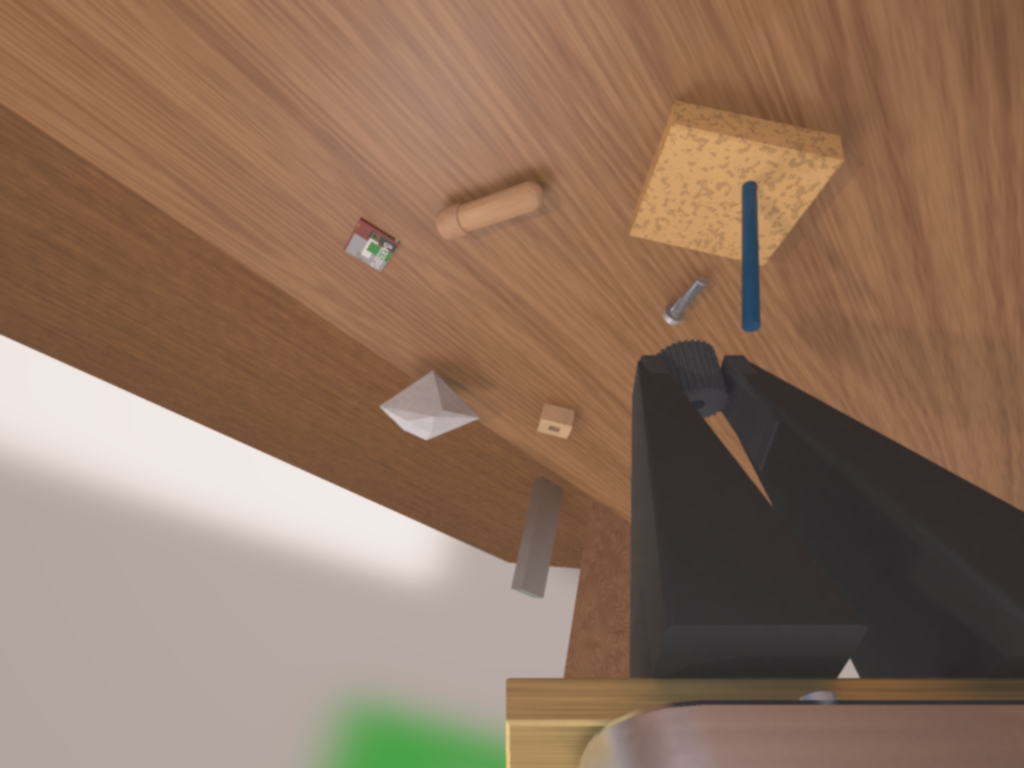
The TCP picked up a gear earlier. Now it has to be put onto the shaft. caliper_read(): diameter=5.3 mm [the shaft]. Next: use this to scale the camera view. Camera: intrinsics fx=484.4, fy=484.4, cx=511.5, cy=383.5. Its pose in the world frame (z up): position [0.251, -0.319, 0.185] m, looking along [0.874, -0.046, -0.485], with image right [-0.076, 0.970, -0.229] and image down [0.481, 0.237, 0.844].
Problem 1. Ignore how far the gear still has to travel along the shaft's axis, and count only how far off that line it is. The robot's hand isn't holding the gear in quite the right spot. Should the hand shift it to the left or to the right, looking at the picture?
It should shift it to the right.
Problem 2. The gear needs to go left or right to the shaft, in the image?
Right
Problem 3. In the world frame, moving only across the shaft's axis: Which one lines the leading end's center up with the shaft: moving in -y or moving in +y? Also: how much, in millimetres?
+y, 14.4 mm
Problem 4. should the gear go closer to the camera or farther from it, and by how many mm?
closer to the camera, 8.3 mm
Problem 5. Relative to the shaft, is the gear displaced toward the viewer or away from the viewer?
Away from the viewer
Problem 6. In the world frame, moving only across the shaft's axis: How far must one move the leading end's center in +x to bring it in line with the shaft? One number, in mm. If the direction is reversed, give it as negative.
-15.3
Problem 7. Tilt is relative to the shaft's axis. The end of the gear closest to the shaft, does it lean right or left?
It leans left.
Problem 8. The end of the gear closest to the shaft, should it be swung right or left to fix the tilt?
It should be swung right.
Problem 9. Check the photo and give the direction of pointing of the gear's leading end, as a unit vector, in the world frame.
[0.11, -0.22, -0.97]
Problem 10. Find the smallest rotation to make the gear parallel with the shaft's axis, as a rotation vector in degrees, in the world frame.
[13, 7, 0]
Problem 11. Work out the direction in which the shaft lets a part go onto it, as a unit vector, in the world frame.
[0.00, 0.00, -1.00]
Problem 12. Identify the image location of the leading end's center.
[683, 358]
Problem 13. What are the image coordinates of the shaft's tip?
[751, 326]
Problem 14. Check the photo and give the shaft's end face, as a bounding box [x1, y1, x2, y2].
[741, 321, 760, 332]
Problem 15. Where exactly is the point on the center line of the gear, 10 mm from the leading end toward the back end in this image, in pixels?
[690, 383]
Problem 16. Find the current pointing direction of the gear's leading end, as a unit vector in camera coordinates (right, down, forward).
[0.00, -0.81, 0.58]
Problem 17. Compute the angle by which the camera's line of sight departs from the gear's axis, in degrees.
54.1°
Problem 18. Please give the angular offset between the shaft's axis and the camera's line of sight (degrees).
51.5°
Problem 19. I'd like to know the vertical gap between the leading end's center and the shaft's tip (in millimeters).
6.2 mm
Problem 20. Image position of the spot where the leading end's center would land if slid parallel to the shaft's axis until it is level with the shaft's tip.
[684, 343]
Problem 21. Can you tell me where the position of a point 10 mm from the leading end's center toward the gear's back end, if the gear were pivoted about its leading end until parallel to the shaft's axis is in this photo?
[681, 384]
